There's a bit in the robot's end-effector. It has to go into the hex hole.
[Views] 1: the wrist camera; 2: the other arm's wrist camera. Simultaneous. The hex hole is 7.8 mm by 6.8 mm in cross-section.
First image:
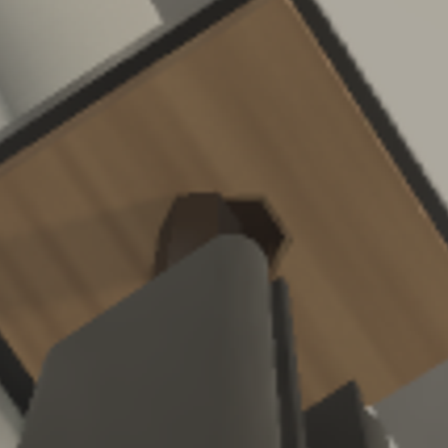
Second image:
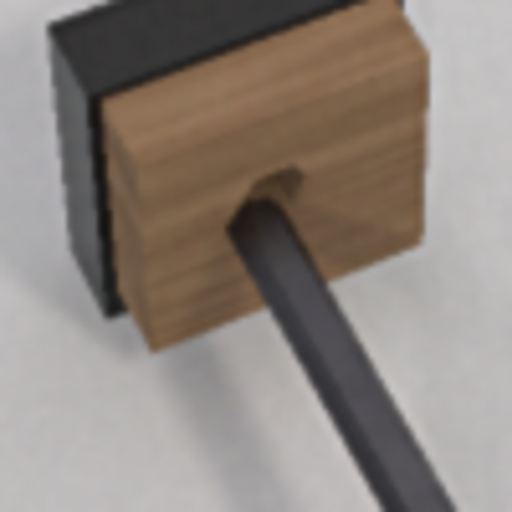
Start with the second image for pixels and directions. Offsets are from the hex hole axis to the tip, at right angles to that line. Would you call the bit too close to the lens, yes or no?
No
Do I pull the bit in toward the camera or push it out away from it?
Pull it in toward the camera, 1.2 mm.
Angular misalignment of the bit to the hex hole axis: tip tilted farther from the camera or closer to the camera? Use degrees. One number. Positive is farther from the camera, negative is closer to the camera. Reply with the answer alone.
0
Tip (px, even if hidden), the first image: (200, 227)
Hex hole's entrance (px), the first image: (239, 241)
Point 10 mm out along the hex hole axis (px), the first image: (240, 269)
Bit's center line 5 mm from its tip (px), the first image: (199, 240)
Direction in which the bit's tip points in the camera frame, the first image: [0.01, -0.28, 0.96]
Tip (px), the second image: (252, 215)
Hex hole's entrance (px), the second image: (275, 193)
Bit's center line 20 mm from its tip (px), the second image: (332, 356)
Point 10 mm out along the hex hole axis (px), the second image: (315, 262)
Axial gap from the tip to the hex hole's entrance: 0.1 mm
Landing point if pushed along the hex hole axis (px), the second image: (251, 214)
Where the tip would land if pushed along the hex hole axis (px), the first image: (200, 226)
